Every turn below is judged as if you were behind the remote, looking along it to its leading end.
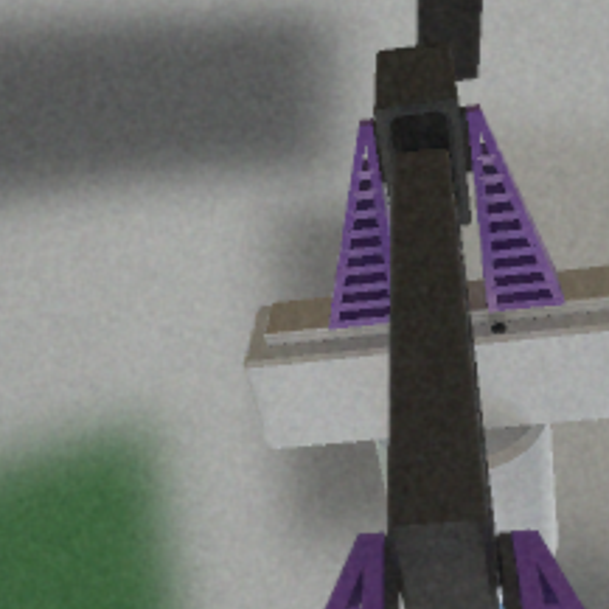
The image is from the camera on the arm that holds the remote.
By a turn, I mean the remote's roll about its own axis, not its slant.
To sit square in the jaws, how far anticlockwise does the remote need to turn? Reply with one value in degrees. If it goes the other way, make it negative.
-6
